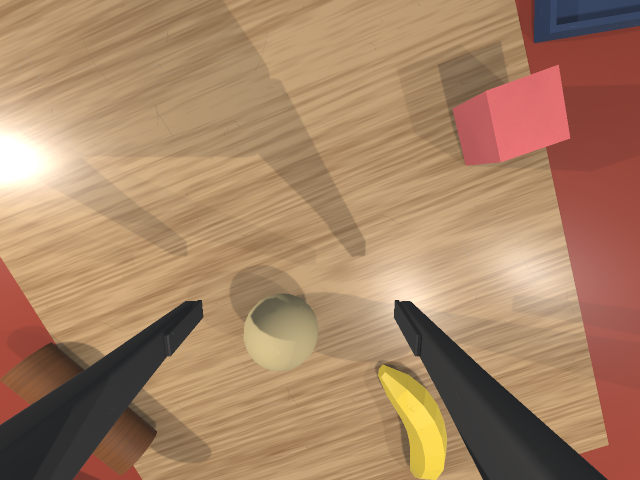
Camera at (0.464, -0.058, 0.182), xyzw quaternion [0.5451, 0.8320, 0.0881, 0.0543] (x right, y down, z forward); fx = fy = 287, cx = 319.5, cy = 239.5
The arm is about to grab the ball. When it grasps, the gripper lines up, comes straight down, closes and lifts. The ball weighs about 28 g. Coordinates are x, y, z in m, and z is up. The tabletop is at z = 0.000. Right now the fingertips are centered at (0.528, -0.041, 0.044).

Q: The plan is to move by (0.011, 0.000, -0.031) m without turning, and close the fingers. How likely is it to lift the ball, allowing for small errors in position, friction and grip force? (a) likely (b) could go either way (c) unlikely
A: b
